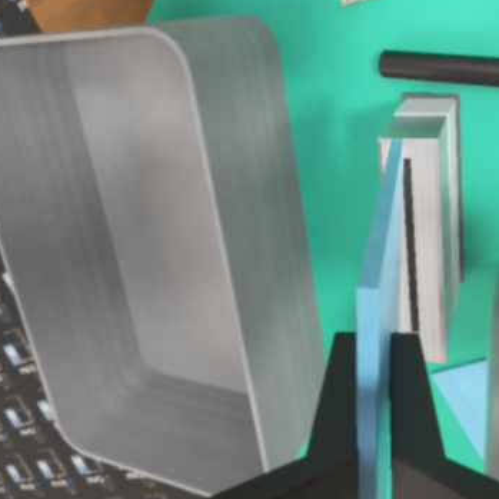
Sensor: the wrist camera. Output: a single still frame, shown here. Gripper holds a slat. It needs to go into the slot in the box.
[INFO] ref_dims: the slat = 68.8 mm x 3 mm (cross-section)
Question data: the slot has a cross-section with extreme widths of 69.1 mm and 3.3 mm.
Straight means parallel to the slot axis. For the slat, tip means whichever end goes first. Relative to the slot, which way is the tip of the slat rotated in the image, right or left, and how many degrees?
Left, 8 degrees

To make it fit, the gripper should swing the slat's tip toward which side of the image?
Right

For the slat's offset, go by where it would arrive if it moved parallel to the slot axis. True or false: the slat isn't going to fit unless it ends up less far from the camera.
False

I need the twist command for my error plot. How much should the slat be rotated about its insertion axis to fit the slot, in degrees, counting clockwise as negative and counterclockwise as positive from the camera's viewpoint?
4°

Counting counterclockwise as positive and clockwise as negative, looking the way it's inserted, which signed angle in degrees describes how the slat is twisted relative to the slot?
-4°

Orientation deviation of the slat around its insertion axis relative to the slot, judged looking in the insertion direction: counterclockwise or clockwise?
clockwise
